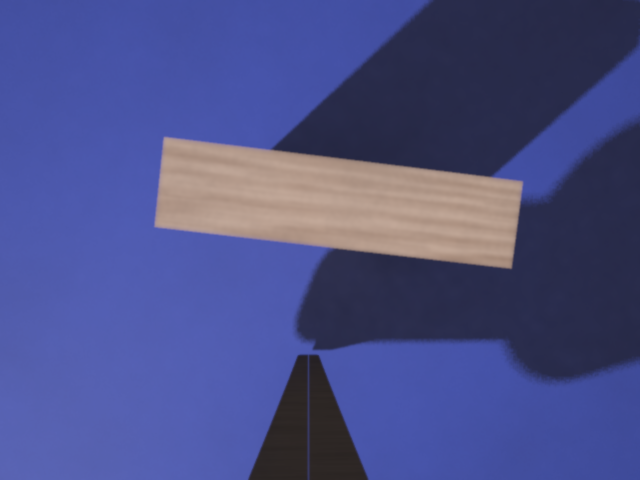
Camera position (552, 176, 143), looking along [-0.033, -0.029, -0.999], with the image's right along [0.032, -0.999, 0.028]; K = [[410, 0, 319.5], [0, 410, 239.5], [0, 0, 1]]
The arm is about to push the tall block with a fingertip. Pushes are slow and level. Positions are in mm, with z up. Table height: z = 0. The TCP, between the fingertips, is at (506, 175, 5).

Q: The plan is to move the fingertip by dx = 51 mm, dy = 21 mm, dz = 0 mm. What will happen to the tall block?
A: It slides, and turns clockwise by about 15° (seen from above).
